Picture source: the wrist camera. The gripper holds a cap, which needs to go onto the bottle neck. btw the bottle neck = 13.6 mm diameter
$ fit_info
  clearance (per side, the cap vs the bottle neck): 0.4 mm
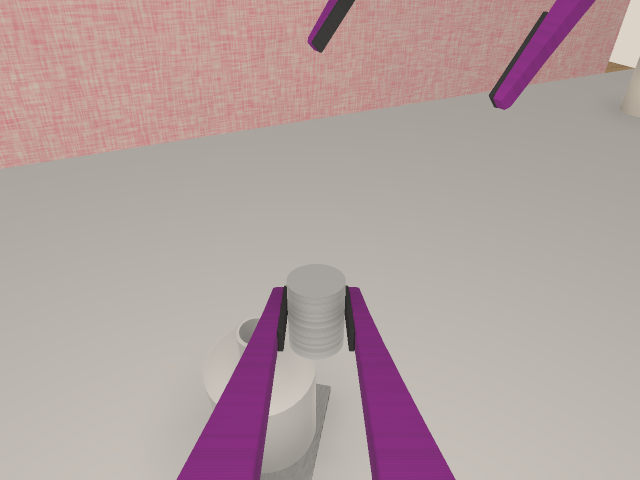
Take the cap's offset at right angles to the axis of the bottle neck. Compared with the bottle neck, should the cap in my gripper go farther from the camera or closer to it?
It should go farther from the camera.
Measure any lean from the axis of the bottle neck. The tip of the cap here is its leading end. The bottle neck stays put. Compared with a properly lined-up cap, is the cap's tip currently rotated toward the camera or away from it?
The tip is rotated 11° toward the camera.
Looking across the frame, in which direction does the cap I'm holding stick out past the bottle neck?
To the right.
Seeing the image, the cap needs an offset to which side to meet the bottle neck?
The left
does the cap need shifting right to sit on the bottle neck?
no
